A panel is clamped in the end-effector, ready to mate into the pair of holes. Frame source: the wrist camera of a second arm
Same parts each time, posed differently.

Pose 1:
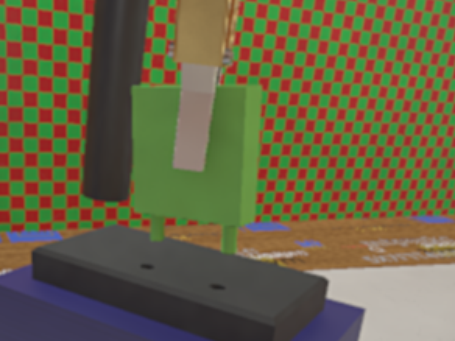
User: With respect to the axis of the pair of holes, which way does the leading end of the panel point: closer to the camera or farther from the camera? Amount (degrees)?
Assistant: closer, 2°
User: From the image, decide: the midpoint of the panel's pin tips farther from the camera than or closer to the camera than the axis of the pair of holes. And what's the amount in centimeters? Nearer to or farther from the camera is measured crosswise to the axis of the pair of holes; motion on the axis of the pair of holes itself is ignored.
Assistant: closer, 0.1 cm
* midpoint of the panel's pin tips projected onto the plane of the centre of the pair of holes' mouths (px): [188, 277]

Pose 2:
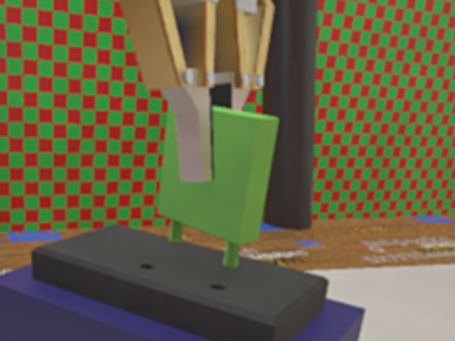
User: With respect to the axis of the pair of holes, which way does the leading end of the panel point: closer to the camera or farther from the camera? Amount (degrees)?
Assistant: farther, 1°
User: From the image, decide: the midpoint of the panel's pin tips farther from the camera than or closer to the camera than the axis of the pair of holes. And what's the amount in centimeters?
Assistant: farther, 1.6 cm
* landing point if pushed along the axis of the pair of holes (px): [200, 264]

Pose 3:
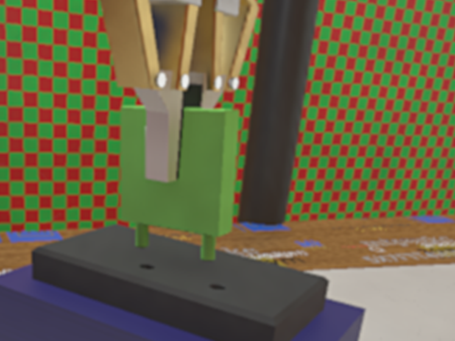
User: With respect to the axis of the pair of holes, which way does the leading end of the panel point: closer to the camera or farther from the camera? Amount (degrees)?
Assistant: closer, 2°
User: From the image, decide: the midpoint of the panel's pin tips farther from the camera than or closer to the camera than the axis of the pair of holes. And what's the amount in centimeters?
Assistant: farther, 1.7 cm
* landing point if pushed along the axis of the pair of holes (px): [172, 261]
